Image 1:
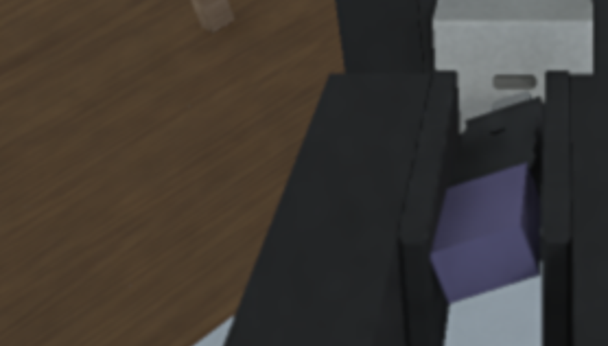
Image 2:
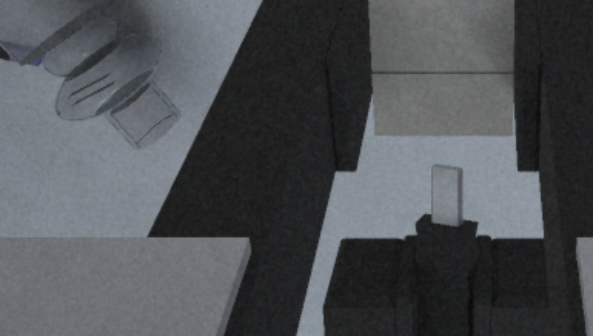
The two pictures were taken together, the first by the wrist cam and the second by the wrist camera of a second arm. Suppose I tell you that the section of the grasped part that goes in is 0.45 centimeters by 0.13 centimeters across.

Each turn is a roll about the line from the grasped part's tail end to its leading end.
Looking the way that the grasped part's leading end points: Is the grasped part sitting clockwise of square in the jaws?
no

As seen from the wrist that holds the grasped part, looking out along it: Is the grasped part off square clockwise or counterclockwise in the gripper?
counterclockwise

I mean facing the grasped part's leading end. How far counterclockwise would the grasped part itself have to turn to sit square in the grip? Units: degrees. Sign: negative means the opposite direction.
19

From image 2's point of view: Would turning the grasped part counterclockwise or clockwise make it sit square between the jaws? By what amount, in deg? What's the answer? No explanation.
counterclockwise, 19°
